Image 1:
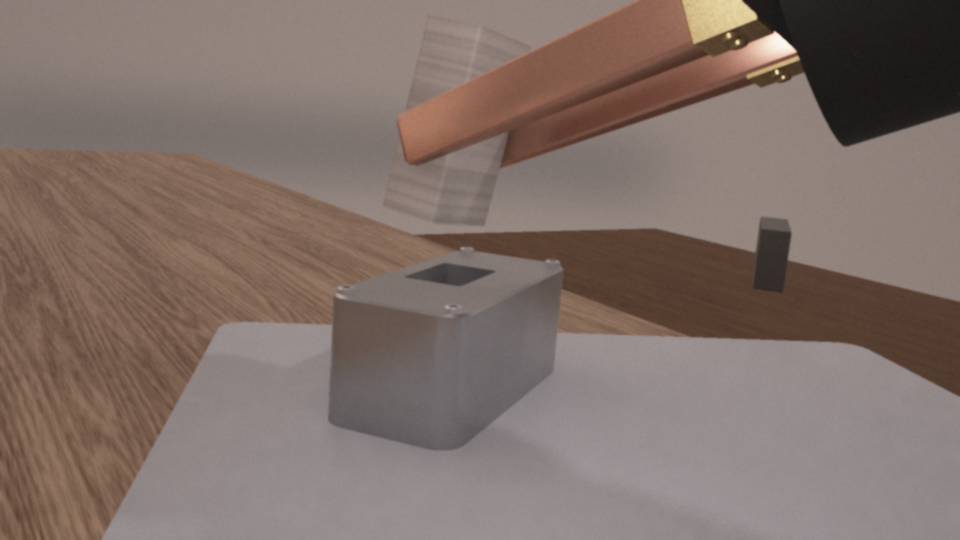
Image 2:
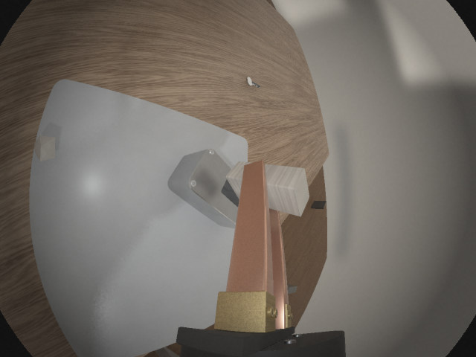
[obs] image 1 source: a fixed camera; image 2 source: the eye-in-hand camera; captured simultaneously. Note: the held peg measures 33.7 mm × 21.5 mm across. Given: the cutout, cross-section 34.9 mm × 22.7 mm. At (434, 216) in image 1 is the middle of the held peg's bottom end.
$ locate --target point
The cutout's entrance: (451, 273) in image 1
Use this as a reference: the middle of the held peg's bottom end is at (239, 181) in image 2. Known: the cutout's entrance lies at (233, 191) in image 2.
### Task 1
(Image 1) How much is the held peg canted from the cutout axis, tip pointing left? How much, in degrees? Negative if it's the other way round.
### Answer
10
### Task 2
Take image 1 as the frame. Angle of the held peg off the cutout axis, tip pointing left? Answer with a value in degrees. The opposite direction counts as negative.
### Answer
10
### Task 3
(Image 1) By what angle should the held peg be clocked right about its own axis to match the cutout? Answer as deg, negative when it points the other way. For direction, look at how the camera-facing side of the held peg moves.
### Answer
10
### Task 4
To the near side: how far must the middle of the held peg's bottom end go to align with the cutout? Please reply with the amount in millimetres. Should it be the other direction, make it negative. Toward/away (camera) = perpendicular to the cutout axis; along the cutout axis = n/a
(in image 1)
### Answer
-20.0
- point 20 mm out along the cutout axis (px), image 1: (455, 220)
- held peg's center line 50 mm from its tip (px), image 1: (471, 71)
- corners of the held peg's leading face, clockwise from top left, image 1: (380, 206), (437, 210), (485, 226), (431, 224)
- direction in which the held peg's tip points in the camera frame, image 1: [-0.25, 0.95, 0.17]
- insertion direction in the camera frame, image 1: [-0.07, 0.98, 0.20]
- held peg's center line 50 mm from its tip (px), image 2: (286, 190)
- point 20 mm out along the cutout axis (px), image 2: (248, 192)
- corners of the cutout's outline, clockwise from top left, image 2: (228, 174), (245, 191), (238, 208), (220, 191)
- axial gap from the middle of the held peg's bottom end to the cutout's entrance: 23.8 mm
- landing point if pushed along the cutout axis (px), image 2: (222, 182)
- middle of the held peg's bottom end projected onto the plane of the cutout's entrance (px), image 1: (430, 284)
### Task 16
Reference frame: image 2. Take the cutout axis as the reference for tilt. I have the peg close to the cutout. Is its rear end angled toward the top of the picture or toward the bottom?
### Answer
Bottom
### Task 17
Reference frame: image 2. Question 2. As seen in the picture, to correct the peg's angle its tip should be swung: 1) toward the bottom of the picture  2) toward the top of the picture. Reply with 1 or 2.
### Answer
1
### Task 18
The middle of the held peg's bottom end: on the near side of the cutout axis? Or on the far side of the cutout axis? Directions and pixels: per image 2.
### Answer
near side
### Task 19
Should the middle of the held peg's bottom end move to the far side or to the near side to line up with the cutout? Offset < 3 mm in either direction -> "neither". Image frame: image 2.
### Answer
far side
